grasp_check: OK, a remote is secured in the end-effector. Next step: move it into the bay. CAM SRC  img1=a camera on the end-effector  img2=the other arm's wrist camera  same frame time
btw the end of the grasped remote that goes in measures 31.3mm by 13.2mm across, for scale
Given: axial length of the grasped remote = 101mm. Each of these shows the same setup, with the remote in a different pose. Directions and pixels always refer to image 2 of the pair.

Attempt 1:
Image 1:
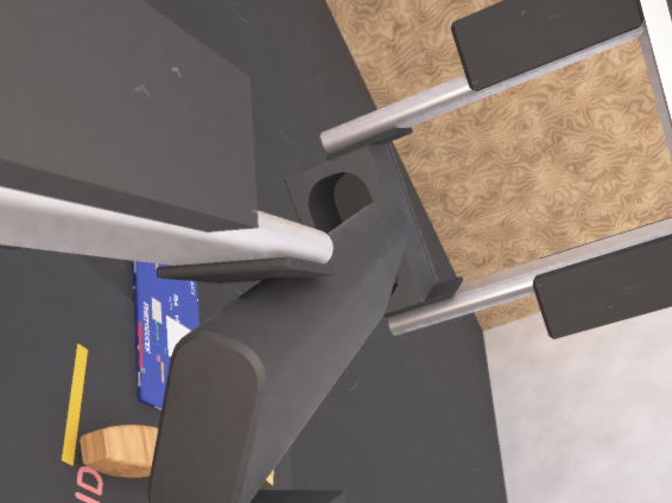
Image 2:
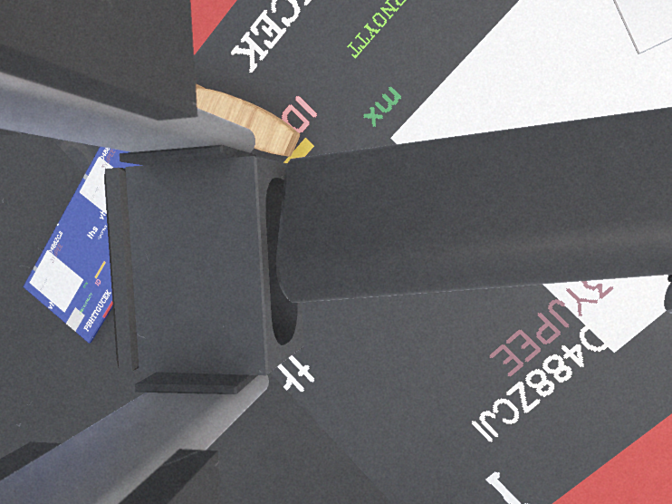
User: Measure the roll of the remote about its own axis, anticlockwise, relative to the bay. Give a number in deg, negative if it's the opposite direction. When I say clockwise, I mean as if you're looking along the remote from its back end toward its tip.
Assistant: -36.9
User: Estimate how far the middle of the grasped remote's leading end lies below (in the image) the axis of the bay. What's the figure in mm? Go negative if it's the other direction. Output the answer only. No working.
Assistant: -6.7
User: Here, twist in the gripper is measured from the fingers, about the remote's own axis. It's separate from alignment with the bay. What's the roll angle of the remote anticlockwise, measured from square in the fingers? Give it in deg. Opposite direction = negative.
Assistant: -22.8
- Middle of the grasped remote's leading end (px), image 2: [289, 228]
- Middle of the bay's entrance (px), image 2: [282, 261]
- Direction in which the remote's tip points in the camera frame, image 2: [-0.97, 0.09, 0.24]

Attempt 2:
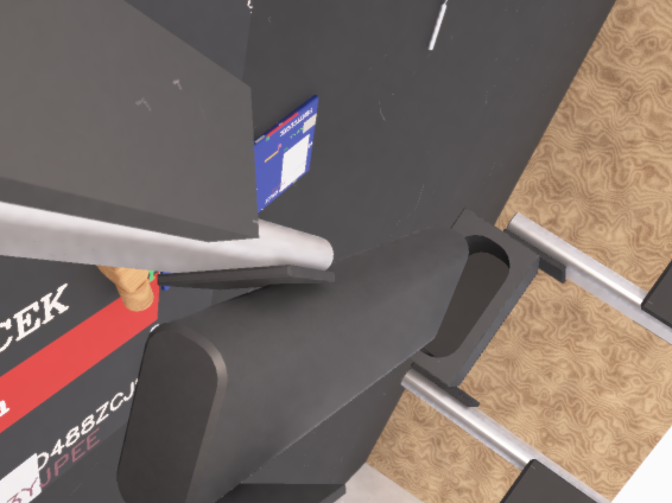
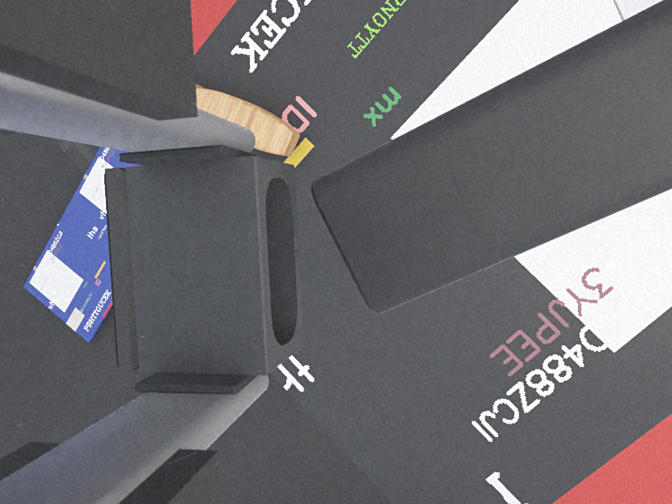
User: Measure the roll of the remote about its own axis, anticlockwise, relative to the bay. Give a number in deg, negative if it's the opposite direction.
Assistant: 8.3
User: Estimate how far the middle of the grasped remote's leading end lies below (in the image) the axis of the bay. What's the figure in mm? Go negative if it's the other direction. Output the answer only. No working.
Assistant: -2.4
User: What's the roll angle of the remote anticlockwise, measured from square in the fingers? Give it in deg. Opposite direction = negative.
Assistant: -29.6
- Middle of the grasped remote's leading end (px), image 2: [344, 248]
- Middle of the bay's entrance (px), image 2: [282, 261]
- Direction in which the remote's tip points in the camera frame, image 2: [-0.87, 0.42, 0.27]

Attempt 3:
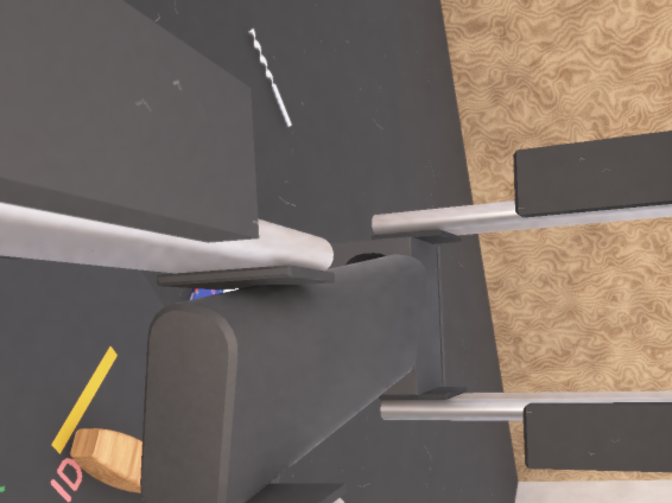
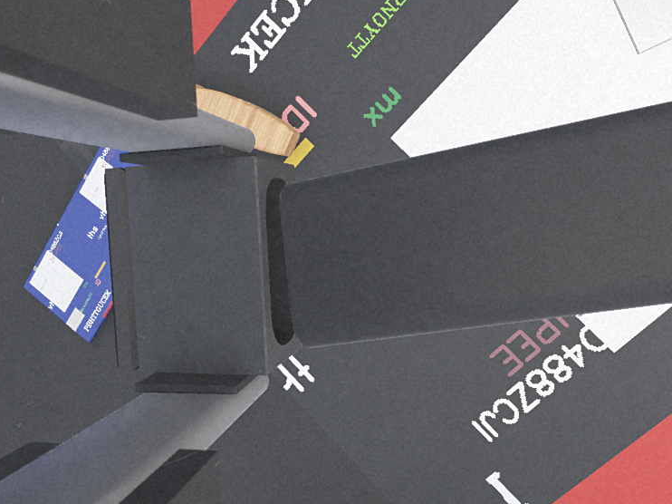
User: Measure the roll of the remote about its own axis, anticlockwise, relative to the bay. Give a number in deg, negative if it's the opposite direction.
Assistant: -12.5
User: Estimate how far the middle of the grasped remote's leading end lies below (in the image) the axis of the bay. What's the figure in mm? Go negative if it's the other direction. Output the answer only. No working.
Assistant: 1.0
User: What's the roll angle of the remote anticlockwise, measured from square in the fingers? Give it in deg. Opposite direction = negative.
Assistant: -12.8
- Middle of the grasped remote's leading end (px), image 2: [296, 265]
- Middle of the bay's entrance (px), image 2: [282, 261]
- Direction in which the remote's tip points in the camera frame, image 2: [-0.94, 0.17, 0.30]

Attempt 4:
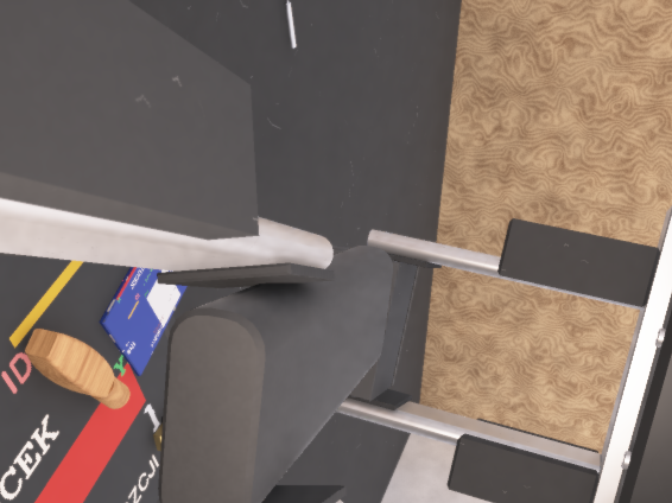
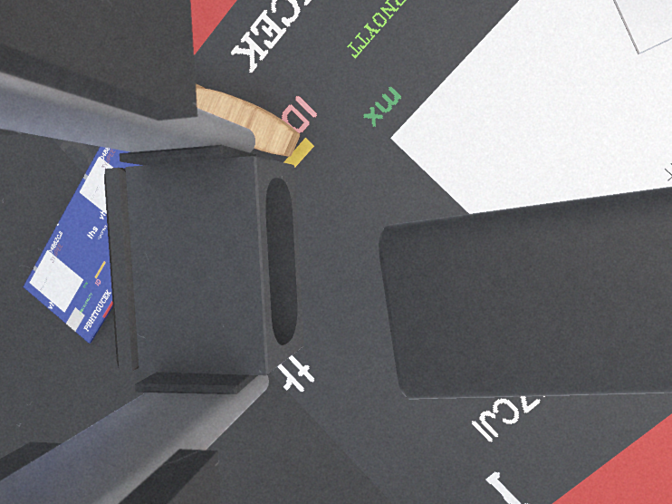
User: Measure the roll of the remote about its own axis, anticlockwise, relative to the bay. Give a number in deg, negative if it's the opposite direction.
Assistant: 3.3
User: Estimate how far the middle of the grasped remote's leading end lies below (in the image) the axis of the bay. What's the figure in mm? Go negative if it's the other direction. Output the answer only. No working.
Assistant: 10.0
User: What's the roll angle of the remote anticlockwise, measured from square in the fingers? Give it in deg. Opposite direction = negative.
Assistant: -12.5
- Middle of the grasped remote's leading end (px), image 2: [395, 311]
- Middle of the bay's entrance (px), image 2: [282, 261]
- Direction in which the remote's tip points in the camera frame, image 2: [-0.93, 0.12, 0.36]

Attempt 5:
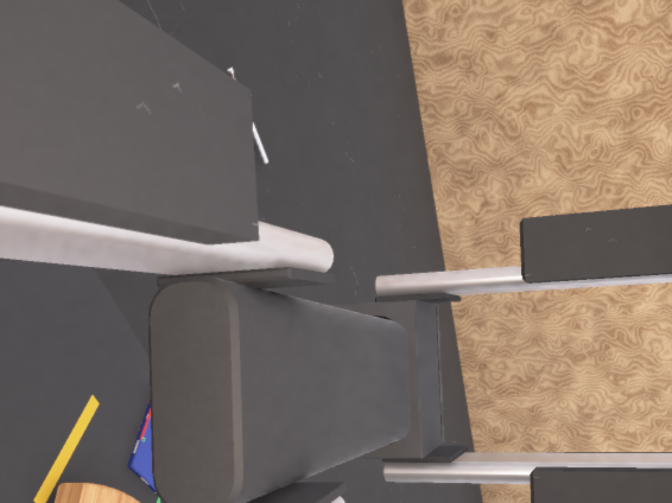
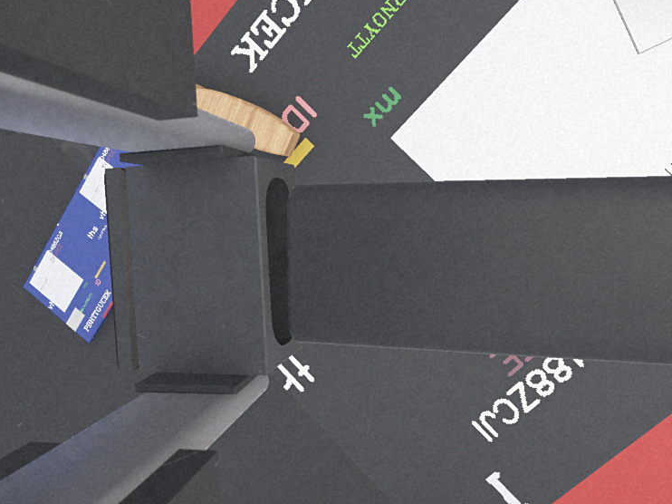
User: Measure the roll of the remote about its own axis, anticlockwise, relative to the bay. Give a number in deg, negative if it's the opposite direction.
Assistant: 0.0
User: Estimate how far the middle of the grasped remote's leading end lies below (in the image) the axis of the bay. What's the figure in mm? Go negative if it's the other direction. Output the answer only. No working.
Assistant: 0.4
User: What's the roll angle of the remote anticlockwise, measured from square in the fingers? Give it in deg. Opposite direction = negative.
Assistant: 0.0
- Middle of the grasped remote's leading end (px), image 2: [296, 262]
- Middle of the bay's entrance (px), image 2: [282, 261]
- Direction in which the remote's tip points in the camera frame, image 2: [-0.96, -0.01, 0.29]
